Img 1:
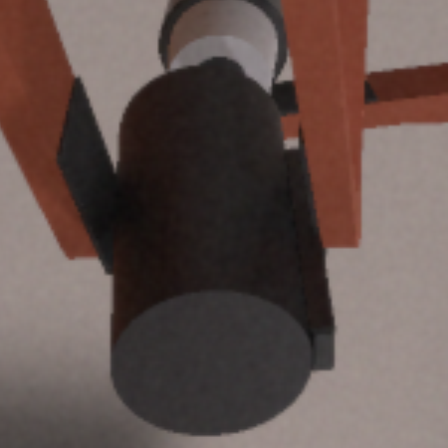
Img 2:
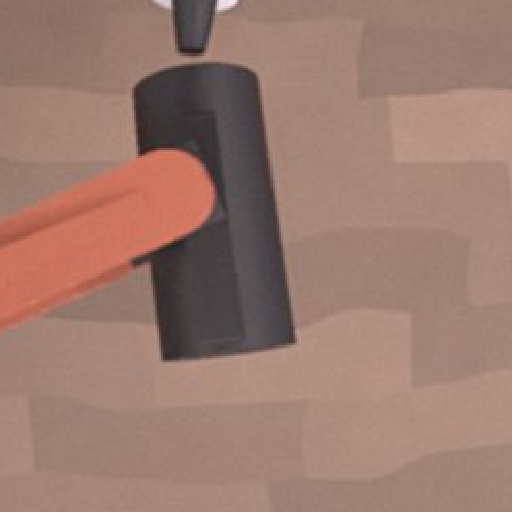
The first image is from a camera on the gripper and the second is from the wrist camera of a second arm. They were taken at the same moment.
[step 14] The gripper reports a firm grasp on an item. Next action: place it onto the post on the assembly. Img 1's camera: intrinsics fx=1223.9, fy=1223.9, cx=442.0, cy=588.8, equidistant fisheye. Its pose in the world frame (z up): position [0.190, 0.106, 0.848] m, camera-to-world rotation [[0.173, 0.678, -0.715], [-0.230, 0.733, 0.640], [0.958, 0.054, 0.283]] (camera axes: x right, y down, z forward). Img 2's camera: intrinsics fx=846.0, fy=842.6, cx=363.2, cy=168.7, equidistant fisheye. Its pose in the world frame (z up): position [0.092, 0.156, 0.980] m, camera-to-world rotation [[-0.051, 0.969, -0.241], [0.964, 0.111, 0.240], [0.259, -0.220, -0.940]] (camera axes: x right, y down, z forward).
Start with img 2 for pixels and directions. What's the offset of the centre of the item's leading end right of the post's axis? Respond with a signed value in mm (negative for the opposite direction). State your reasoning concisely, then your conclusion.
Leading end at [195, 86], post at [191, 51]
Gap along the axis ≈ 5.0 mm
Pushed straight on, it lands at [197, 55]
Its miss has a component of 6.3 px right
Scale that way ≈ 6.5 px/mm
Offset = 6.3 / 6.5 = 1.0 mm
Answer: 1.0
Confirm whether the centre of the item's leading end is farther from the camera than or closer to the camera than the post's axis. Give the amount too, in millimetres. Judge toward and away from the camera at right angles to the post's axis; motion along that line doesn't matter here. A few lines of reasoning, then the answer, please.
Img 2: leading end at [195, 86], post at [191, 51]
Img 1: leading end at [200, 132], post at [215, 110]
Let g be the gap along the axis, d the offset away from img 2's camera, and s the offset to the right in img 2
s ≈ 1.0 mm
In img 2 it looks 5.2 mm out along the axis: 0.95 g + 0.31 d = 5.2
In img 1 it looks -1.5 mm across the axis (right is positive): -1.0 d + 0.01 s = -1.5
Solving: g = 5.0 mm, d = 1.5 mm
Answer: Farther, 1.5 mm
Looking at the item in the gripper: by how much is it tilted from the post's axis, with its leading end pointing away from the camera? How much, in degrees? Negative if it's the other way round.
5
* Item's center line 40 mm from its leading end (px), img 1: [211, 363]
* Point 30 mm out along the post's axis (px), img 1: [202, 227]
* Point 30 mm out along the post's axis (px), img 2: [183, 248]
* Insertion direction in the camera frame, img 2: [0.00, -0.98, 0.18]
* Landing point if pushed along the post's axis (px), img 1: [202, 116]
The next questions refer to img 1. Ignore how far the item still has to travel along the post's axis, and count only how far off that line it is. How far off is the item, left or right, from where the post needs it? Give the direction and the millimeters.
1.5 mm left
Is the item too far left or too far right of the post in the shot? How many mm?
Left, 1.5 mm
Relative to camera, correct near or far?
Near
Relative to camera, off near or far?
Far
